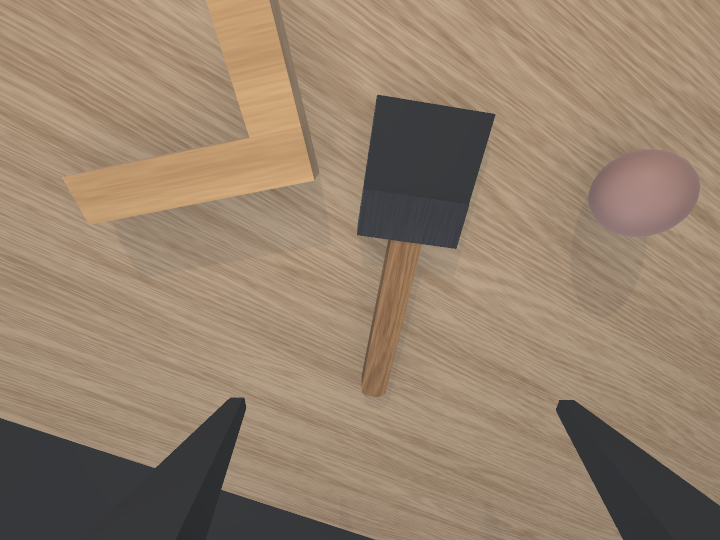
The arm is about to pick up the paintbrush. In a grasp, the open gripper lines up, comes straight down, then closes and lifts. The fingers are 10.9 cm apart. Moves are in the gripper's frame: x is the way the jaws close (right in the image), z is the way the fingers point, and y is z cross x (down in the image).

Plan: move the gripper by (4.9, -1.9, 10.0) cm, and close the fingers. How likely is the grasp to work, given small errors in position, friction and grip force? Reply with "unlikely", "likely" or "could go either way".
likely

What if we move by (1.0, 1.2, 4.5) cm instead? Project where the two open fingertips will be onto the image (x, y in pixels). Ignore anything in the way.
(297, 345) and (522, 347)

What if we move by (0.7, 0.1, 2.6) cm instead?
(280, 354) and (540, 356)
